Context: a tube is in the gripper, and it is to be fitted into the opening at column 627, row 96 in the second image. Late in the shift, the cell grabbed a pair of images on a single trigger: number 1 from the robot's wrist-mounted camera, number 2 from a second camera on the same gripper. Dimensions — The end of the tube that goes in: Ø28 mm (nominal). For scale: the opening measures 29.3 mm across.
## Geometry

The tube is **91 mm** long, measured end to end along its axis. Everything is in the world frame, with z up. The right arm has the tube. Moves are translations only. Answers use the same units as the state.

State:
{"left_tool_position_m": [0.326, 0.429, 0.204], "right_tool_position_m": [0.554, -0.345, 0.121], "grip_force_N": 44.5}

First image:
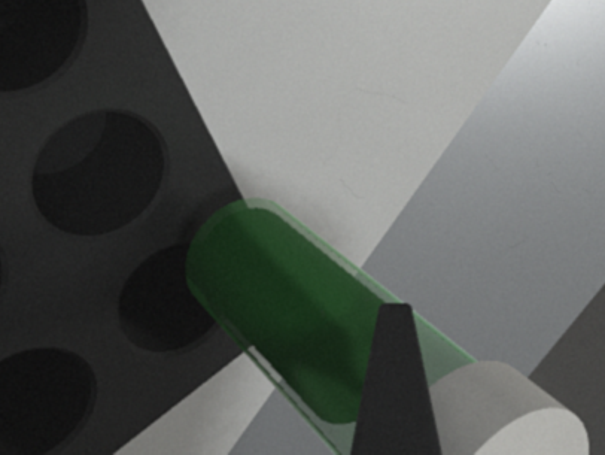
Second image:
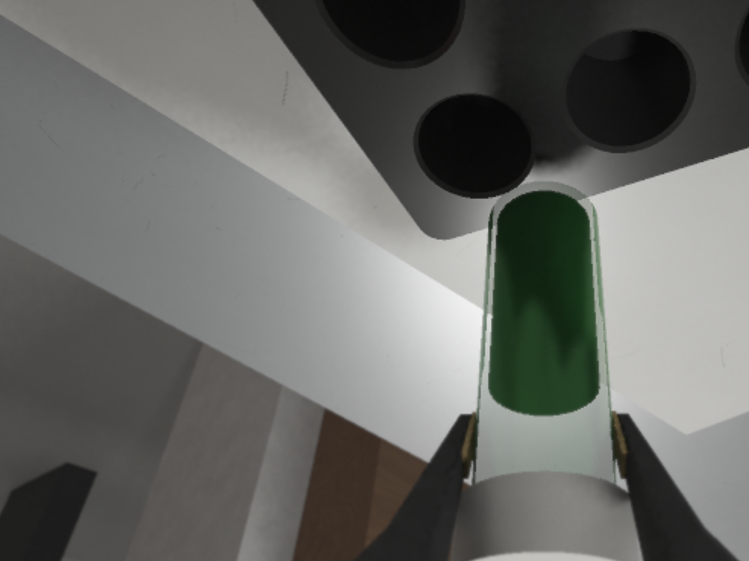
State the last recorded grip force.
44.5 N
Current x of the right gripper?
0.554 m
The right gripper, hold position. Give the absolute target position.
[0.554, -0.345, 0.121]
